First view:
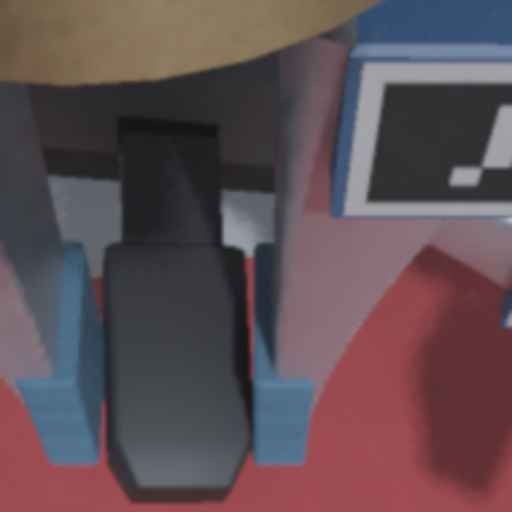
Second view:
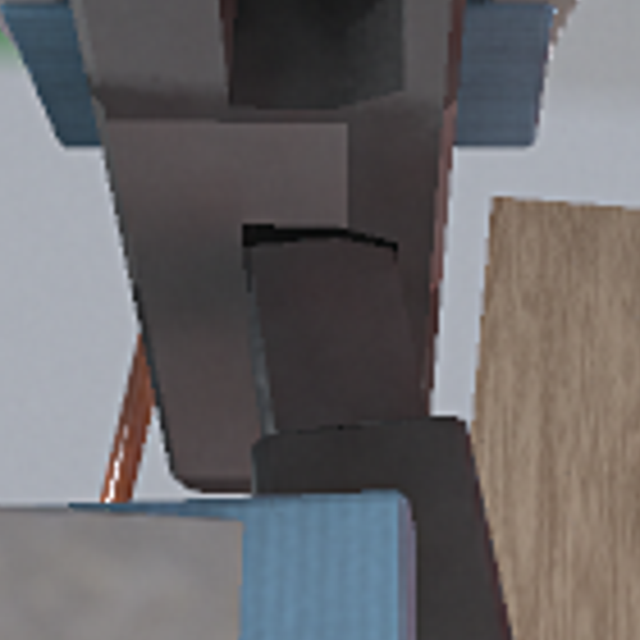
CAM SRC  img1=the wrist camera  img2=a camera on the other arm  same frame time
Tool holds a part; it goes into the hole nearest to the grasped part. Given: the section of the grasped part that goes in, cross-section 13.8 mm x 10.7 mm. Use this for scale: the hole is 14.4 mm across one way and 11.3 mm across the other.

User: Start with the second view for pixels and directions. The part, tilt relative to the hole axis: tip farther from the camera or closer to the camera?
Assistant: Farther

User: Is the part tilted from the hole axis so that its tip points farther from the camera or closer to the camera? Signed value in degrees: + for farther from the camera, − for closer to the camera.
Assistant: 4

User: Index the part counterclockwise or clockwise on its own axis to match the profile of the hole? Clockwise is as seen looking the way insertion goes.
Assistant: Counterclockwise

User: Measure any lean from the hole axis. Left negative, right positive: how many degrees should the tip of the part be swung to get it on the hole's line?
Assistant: 9°

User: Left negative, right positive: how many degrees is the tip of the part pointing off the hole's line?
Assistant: -9°

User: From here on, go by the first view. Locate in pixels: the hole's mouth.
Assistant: [167, 147]

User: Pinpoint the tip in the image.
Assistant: [167, 154]

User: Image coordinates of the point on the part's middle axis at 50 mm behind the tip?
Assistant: [180, 488]

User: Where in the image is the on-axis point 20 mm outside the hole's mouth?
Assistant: [163, 264]

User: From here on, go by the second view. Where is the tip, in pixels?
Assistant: [319, 291]

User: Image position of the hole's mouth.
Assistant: [321, 276]

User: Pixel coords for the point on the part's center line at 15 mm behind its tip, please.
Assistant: [348, 463]

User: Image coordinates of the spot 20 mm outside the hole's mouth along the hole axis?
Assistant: [315, 520]

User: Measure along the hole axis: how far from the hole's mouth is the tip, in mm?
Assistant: 1.3 mm

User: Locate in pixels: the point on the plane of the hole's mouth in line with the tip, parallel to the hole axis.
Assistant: [319, 276]

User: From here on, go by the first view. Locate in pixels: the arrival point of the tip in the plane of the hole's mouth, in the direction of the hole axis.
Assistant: [167, 147]
